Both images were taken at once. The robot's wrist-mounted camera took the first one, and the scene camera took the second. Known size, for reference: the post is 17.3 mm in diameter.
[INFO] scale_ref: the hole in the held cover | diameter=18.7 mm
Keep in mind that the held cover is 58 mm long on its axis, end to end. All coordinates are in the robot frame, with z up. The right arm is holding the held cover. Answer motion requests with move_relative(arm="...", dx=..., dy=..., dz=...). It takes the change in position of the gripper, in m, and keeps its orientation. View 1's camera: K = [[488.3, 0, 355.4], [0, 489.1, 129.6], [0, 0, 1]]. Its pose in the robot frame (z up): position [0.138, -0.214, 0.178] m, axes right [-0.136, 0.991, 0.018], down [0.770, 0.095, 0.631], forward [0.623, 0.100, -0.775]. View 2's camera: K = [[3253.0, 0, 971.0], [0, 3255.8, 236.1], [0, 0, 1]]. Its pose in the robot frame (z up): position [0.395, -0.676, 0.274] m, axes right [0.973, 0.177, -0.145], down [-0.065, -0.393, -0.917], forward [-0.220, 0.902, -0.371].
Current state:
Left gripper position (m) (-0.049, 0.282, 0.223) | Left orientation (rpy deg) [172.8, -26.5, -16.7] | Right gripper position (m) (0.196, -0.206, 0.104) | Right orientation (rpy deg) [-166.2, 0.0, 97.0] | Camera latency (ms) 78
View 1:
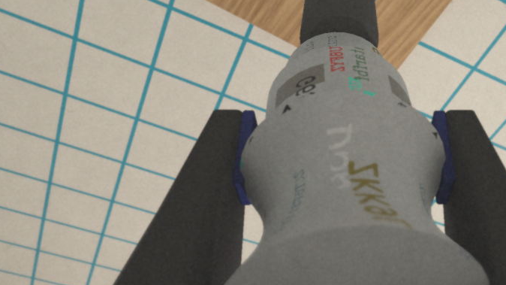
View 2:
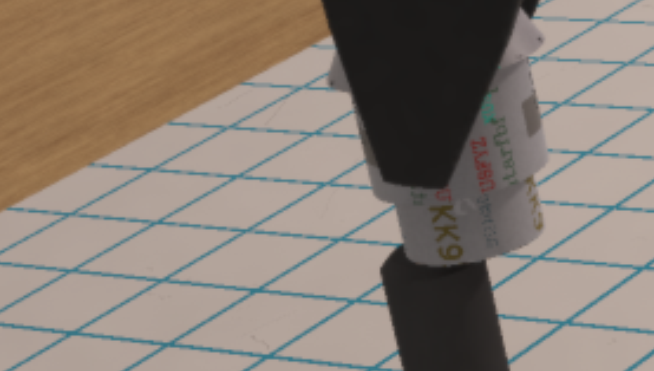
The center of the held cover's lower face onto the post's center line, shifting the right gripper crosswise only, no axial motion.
move_relative(arm="right", dx=-0.008, dy=0.000, dz=0.000)
